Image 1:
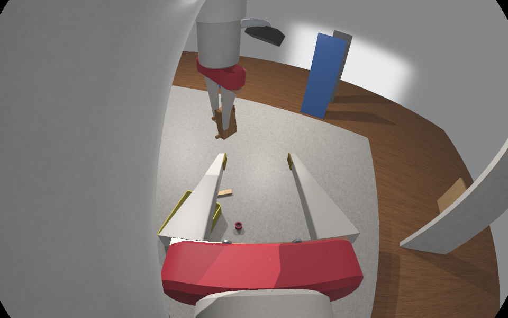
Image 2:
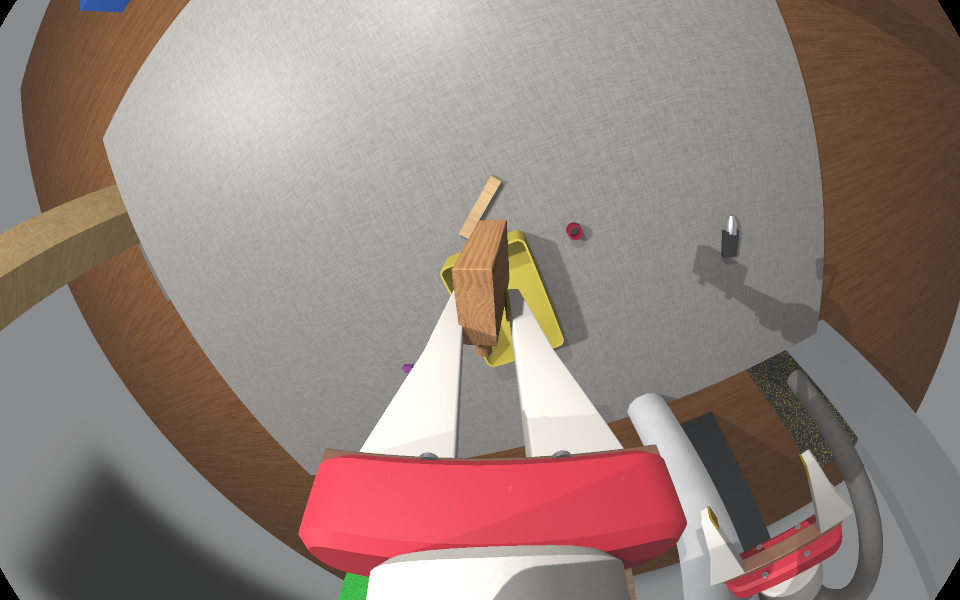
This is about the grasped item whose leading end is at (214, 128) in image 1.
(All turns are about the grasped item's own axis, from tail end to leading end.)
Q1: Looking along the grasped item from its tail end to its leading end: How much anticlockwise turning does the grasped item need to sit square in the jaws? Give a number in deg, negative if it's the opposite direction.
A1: 10
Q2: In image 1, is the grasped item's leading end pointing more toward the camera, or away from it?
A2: toward
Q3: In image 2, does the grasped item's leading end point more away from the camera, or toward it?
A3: away
